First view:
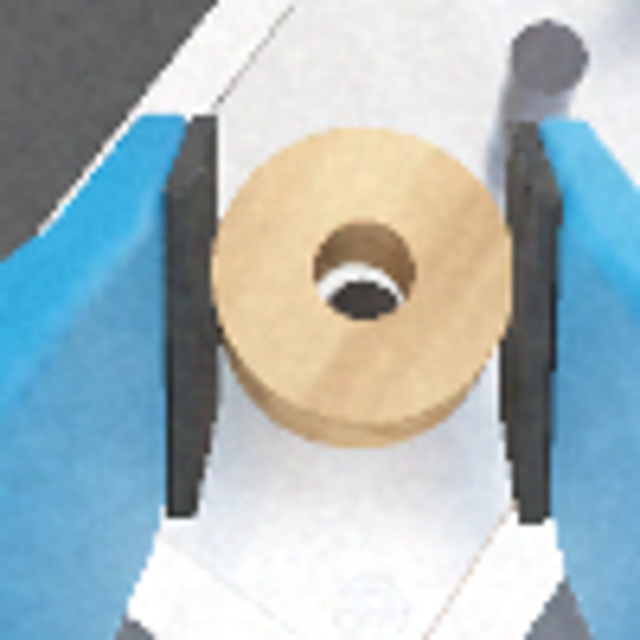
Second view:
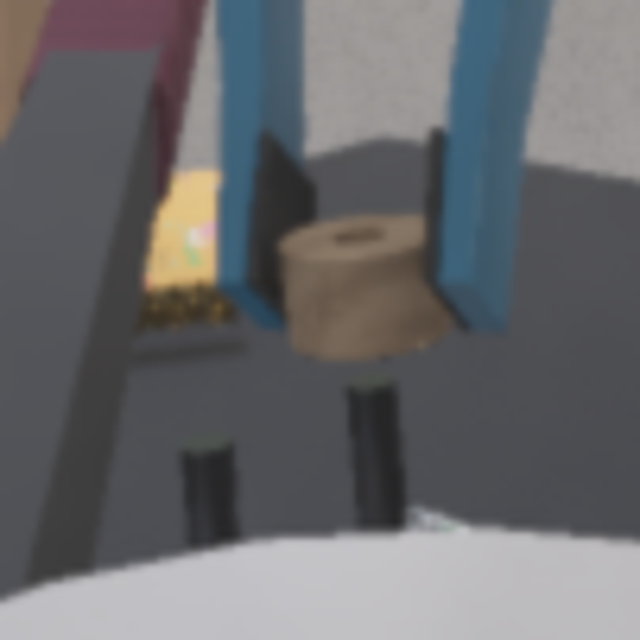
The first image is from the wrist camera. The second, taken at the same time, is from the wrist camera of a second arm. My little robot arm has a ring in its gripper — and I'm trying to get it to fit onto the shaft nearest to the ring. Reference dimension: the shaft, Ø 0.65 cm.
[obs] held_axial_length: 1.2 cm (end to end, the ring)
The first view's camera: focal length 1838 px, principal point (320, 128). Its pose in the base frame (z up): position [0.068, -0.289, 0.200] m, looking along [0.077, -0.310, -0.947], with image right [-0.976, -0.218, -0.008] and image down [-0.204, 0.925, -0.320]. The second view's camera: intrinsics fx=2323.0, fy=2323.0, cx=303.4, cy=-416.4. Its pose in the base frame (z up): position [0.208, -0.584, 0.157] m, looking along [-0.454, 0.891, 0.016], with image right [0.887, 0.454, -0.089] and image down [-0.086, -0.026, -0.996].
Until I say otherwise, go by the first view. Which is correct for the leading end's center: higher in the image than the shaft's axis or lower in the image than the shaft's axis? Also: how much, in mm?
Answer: lower, 0.5 mm
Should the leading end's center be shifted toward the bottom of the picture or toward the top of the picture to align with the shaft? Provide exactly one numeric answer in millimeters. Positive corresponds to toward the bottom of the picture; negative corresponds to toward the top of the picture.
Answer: -0.5
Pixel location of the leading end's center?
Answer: (356, 310)
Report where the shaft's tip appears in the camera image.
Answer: (362, 320)
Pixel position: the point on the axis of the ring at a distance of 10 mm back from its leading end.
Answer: (362, 278)
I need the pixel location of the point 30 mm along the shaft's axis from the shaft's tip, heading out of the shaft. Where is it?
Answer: (368, 213)
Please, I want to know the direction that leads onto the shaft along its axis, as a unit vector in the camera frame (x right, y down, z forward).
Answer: [0.01, 0.32, 0.95]
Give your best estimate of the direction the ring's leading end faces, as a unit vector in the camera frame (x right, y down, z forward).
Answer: [-0.02, 0.32, 0.95]
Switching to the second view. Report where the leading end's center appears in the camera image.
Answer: (371, 334)
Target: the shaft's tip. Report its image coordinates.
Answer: (370, 380)
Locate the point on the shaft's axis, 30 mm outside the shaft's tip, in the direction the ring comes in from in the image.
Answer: (349, 144)
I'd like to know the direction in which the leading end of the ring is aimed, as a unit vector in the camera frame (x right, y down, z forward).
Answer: [0.12, 0.99, -0.03]
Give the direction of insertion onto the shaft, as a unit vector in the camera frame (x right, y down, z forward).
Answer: [0.09, 1.00, -0.02]
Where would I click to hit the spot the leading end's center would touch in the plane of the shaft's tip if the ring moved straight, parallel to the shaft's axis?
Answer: (375, 378)
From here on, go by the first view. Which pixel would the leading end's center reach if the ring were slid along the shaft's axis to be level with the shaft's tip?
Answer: (356, 327)
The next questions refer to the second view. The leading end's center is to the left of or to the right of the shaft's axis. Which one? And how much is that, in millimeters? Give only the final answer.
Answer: right, 0.6 mm
